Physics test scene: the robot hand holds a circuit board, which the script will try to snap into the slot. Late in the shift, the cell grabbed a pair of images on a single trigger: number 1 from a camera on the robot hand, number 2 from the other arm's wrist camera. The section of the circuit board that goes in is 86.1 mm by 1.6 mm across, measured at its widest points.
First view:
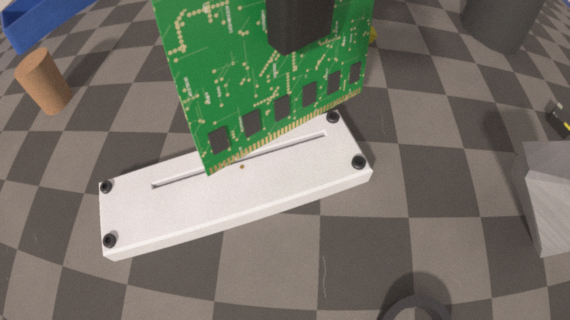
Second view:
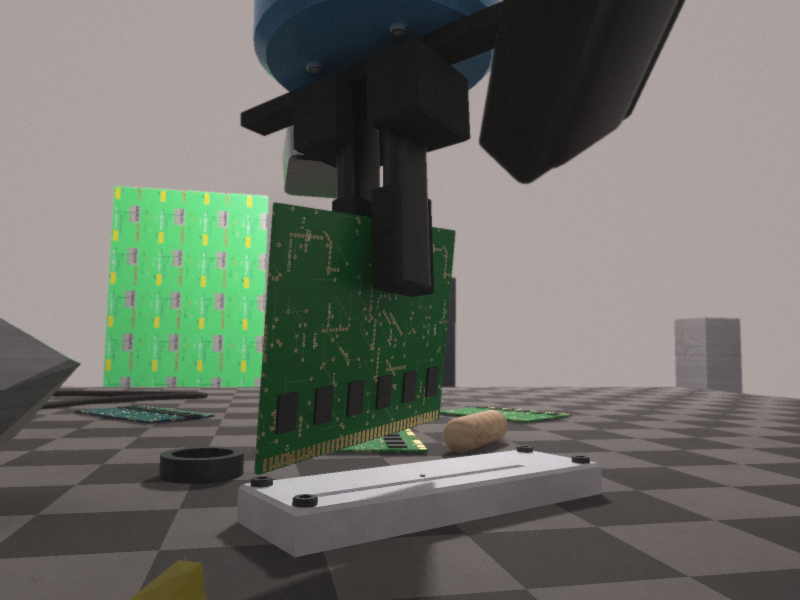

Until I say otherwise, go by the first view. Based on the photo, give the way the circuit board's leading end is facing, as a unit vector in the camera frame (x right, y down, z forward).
[0.03, 0.65, 0.76]
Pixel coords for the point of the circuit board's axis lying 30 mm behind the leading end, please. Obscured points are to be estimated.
(293, 68)
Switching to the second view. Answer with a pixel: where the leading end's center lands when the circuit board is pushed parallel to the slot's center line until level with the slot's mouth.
(362, 487)
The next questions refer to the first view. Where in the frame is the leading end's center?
(294, 127)
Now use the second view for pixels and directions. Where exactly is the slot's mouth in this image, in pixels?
(431, 478)
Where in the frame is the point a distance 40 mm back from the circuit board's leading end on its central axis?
(373, 314)
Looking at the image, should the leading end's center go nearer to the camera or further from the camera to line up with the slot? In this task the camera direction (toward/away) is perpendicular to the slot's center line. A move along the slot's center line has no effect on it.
further
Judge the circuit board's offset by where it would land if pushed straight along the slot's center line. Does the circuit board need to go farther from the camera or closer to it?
Farther from the camera, by 14 mm.
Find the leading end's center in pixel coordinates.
(363, 441)
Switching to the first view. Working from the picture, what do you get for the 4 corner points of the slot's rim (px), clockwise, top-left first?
(154, 182), (321, 131), (323, 135), (155, 187)
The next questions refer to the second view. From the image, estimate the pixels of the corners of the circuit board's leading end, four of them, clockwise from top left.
(260, 472), (432, 419), (436, 420), (264, 473)
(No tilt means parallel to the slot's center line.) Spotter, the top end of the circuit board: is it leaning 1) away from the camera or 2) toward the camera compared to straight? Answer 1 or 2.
2
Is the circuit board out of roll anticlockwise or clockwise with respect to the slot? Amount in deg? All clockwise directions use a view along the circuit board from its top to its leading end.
anticlockwise, 18°
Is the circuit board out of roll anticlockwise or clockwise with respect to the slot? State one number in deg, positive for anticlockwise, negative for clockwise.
+18
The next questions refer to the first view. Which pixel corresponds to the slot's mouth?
(239, 158)
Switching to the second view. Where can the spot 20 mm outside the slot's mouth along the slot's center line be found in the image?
(432, 417)
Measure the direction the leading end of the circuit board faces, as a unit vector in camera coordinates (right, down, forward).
[-0.08, 0.99, 0.06]
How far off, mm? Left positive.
22 mm
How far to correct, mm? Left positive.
-22 mm
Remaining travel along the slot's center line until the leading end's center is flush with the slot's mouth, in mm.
14 mm
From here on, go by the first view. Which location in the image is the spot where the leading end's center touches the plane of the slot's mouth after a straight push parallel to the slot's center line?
(293, 145)
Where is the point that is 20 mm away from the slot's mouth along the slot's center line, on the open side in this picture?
(232, 133)
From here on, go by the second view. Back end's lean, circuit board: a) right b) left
a
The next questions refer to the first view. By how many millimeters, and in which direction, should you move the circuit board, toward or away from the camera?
4 mm toward the camera
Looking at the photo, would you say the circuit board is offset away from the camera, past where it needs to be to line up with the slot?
Yes
